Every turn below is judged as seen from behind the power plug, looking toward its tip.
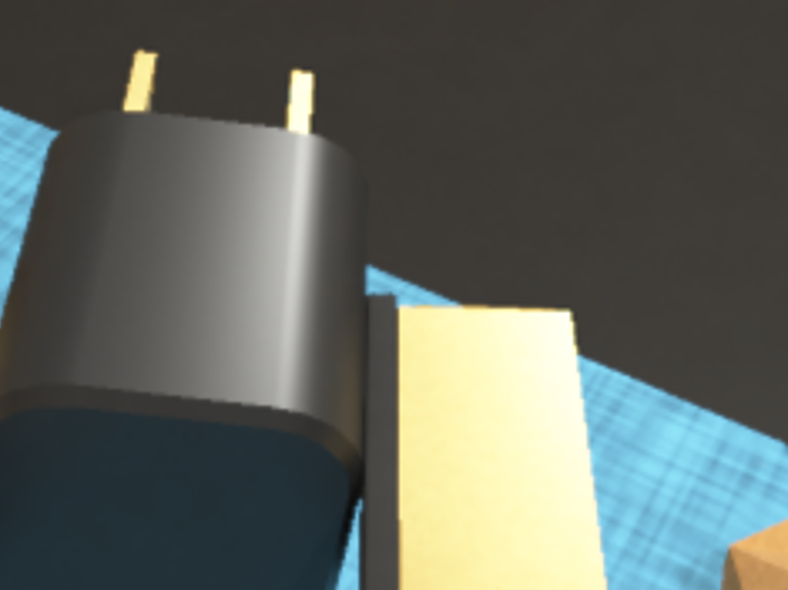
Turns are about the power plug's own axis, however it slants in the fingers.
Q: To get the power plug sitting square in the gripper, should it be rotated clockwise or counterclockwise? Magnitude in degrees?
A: counterclockwise, 7.2°
